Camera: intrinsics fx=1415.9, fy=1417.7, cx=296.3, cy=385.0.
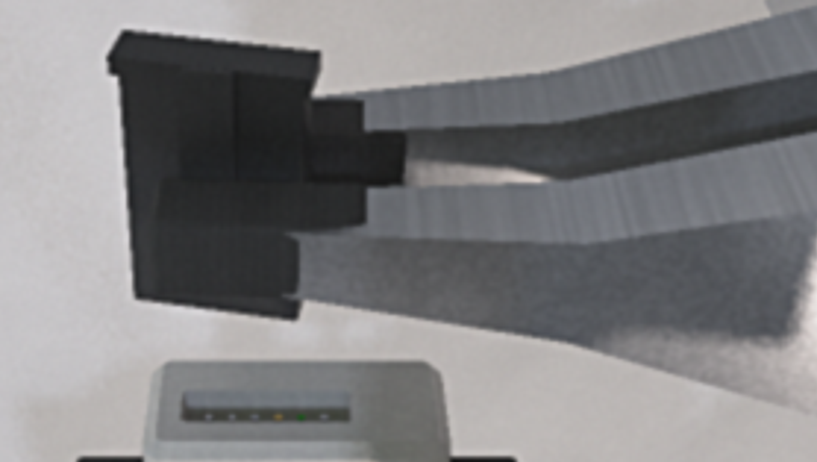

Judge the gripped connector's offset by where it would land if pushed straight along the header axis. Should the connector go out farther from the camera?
No

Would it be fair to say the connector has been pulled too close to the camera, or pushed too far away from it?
pushed

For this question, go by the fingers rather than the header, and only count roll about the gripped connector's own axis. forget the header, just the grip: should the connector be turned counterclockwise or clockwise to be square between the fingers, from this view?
counterclockwise

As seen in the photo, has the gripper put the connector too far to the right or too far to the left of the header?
It has put it too far to the left.

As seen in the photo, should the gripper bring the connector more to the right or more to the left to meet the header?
It should bring it more to the right.

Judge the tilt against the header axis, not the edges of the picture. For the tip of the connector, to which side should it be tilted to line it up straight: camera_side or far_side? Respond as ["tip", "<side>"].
["tip", "camera_side"]

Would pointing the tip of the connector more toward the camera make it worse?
No

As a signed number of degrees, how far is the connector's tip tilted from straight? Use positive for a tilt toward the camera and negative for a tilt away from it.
-4°

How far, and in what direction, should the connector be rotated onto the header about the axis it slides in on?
11 degrees counterclockwise
